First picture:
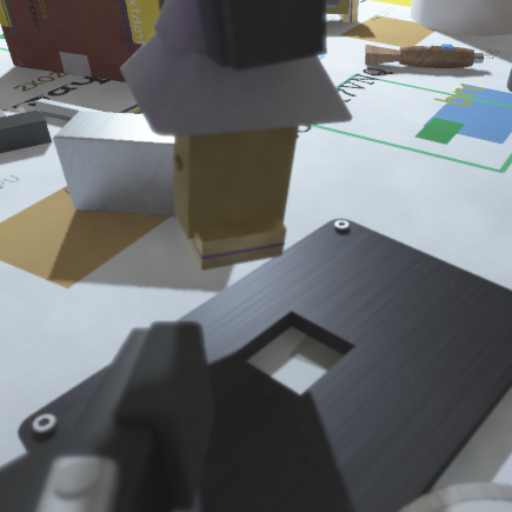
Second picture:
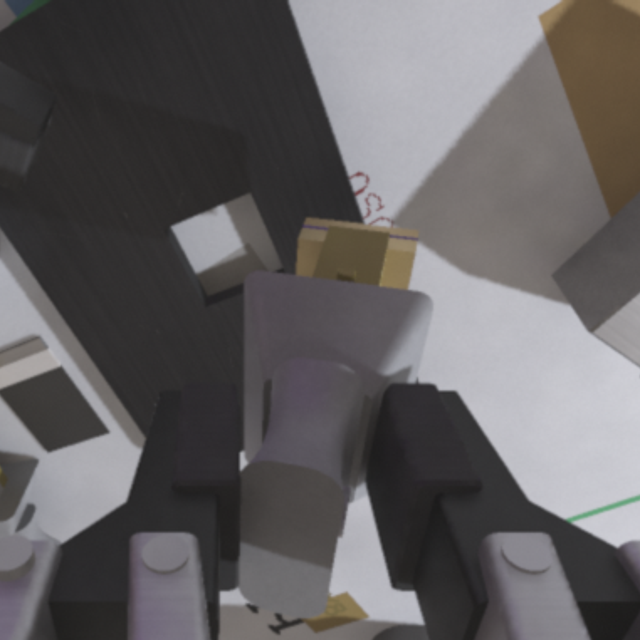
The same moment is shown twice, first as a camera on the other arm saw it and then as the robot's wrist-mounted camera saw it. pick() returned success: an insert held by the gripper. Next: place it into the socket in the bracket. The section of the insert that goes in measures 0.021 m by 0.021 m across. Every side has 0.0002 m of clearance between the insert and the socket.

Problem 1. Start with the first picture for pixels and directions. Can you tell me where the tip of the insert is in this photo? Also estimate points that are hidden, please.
[228, 236]
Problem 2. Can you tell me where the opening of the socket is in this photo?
[295, 349]
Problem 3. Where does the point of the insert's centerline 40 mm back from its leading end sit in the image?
[239, 84]
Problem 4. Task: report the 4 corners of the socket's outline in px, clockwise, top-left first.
[233, 353], [291, 310], [356, 345], [300, 394]
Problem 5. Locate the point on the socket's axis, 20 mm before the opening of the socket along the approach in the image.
[294, 285]
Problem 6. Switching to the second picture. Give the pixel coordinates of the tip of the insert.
[355, 269]
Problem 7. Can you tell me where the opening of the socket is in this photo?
[226, 253]
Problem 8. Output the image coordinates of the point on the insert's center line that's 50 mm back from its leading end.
[311, 445]
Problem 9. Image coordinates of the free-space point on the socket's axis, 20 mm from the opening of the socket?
[217, 295]
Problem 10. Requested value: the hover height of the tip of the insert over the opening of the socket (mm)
18.1 mm
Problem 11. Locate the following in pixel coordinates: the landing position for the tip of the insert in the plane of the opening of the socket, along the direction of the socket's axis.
[350, 233]
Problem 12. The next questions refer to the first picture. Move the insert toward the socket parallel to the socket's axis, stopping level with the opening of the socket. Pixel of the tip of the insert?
[234, 293]
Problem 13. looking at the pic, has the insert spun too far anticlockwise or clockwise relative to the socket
clockwise
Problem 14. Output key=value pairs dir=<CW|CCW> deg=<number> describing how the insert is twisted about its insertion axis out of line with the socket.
dir=CW deg=24.9
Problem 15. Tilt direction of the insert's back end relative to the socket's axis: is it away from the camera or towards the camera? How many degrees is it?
Towards, 8.1°
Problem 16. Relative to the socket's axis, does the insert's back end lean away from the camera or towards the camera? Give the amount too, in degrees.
Towards, 8.1°
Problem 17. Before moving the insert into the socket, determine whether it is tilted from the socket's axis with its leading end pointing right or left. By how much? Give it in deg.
Left, 8.5°
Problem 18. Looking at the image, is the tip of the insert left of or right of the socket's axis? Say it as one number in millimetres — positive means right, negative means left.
-15.0
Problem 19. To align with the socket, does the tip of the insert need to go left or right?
Right
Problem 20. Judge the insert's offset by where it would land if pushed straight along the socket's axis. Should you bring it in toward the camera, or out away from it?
In toward the camera
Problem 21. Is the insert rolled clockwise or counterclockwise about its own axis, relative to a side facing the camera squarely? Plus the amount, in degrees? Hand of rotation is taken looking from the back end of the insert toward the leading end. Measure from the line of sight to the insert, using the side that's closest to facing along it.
Counterclockwise, 22.7°
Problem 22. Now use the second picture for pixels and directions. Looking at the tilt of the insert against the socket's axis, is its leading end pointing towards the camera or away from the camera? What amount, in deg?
Towards, 5.2°
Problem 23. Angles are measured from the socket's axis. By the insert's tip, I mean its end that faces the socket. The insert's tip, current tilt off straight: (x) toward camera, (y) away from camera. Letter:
x
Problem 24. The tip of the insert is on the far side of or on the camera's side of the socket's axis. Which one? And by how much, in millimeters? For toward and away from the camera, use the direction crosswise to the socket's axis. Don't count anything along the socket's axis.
Camera's side, 5.5 mm
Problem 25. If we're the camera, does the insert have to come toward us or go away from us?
away from us
